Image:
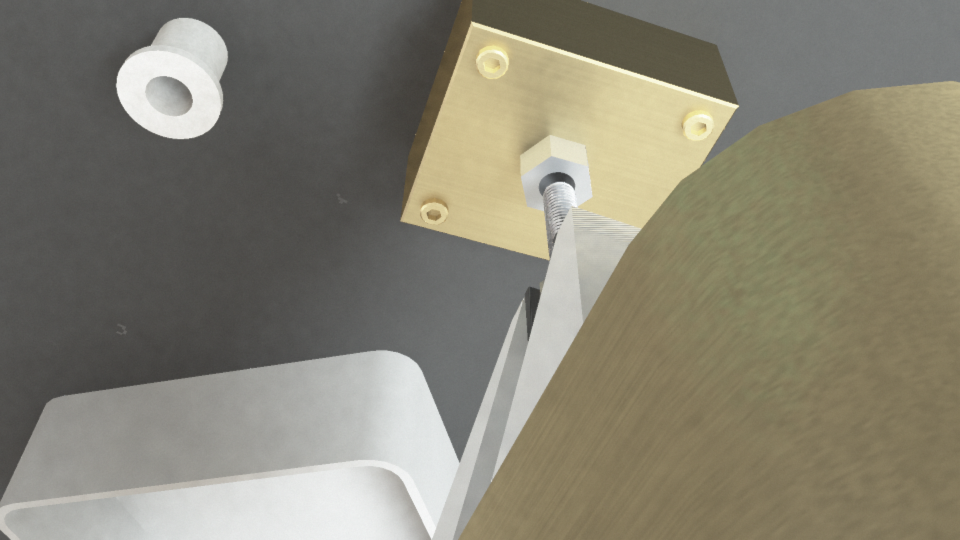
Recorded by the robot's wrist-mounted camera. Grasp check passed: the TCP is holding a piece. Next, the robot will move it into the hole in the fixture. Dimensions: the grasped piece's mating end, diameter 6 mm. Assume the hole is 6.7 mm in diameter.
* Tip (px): (559, 195)
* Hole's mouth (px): (556, 186)
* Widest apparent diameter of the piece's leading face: 32 px
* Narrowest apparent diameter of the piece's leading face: 27 px
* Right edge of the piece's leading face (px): (575, 193)
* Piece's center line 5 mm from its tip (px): (561, 210)
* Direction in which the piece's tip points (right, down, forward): [0.00, -0.59, 0.81]
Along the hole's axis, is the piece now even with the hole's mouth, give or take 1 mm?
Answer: No
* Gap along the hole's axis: 3 mm
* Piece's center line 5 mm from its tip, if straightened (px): (560, 213)
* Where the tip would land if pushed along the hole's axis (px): (558, 183)
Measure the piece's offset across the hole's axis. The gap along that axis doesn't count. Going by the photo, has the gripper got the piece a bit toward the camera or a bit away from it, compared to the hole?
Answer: A bit toward the camera, 1 mm.
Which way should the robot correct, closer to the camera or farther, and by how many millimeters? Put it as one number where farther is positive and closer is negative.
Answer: +1 mm
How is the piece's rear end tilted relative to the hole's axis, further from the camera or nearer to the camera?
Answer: Nearer
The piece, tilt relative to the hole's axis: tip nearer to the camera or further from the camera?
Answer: Further
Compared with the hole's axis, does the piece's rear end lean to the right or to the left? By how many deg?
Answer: Right, 2 deg
